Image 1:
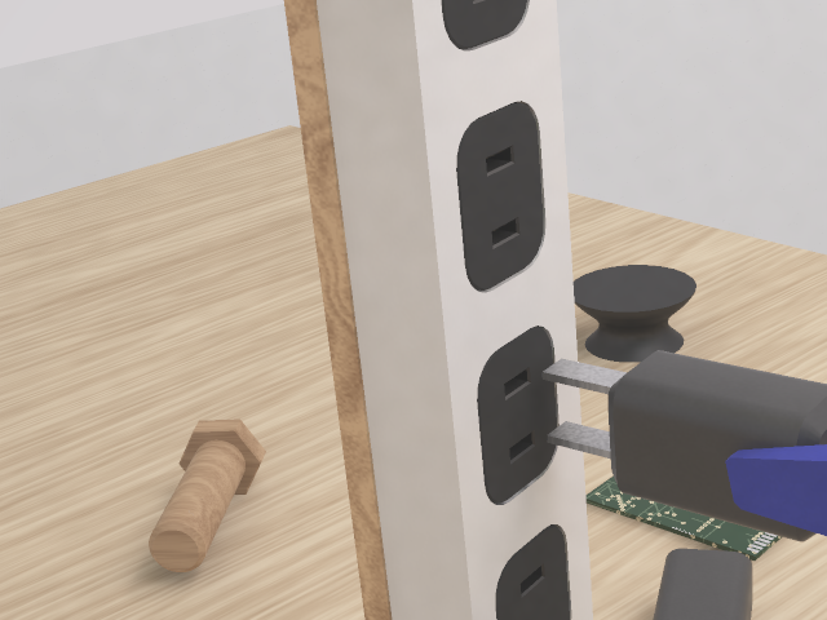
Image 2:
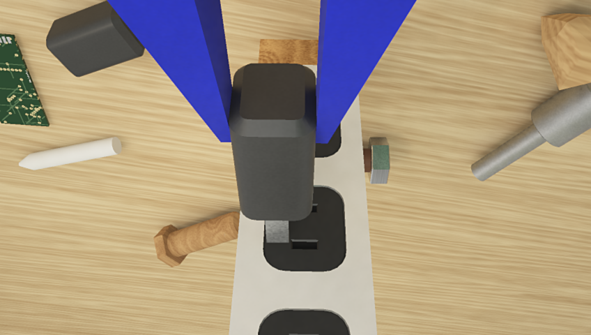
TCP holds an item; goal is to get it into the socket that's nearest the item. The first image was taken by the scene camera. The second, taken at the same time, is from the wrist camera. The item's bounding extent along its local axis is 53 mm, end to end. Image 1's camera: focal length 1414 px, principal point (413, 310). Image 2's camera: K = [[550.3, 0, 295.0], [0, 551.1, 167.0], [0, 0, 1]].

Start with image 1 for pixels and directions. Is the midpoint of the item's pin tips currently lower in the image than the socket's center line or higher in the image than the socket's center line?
higher

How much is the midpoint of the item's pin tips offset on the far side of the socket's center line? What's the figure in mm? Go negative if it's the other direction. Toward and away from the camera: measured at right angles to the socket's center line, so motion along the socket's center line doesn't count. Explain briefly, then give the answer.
Image 1: tip at (552, 400), socket at (520, 415)
Image 2: tip at (278, 222), socket at (304, 225)
Let g be the gap along the axis, d the offset away from image 1's camera, and s the offset downward in image 1
s ≈ -4.1 mm
In image 1 it looks 5.1 mm out along the axis: 0.85 g + 0.53 d = 5.1
In image 2 it looks -7.8 mm across the axis (right is positive): -0.87 d + 0.5 s = -7.8
Solving: g = 1.9 mm, d = 6.6 mm
Answer: +6.6

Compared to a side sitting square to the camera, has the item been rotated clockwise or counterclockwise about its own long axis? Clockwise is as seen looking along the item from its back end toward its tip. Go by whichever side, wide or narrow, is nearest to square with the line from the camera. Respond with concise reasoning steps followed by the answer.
Across its tip, its midline runs from (550, 364) to (555, 434)
Square to the camera, that would run from (561, 362) to (543, 438)
So it's rolled about 31° counterclockwise
Answer: counterclockwise
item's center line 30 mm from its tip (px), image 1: (702, 435)
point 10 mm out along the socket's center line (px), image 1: (567, 427)
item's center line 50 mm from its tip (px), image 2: (273, 101)
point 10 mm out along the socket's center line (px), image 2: (305, 206)
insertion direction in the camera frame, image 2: [0.00, 0.61, 0.79]
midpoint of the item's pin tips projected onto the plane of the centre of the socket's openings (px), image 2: (278, 225)
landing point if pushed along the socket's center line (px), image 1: (544, 398)

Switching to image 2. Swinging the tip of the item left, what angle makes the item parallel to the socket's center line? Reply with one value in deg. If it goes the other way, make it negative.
0
